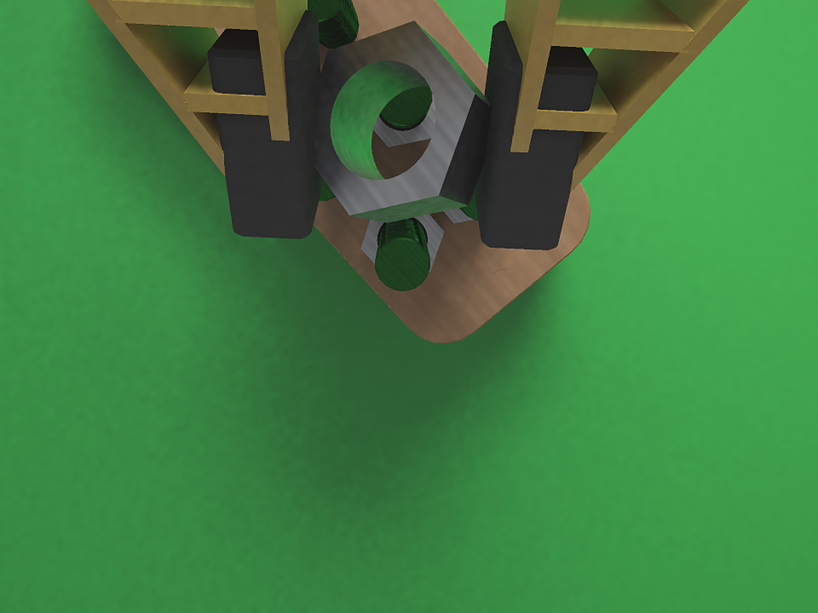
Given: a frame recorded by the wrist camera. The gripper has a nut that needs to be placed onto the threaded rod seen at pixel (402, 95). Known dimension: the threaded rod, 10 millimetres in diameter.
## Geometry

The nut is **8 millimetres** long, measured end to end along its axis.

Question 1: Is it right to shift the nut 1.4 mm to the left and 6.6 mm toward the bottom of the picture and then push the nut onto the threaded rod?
No. That move goes the wrong way. Tilt the nut's top 25° to the right and 12° toward the bottom of the picture, pivoting on its lower end. Move the nut 1.4 mm to the left and 6.6 mm toward the top of the picture. Then push it straight on.

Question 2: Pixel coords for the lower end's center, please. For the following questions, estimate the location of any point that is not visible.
(417, 139)

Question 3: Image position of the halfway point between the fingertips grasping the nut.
(397, 210)

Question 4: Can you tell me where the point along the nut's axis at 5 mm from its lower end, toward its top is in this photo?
(397, 129)

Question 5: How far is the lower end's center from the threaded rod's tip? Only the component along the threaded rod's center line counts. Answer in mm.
Hard to tell when looking along the axis: probably 37 to 49 mm. A side view would help.

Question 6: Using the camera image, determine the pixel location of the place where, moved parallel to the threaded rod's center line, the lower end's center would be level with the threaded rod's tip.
(411, 137)
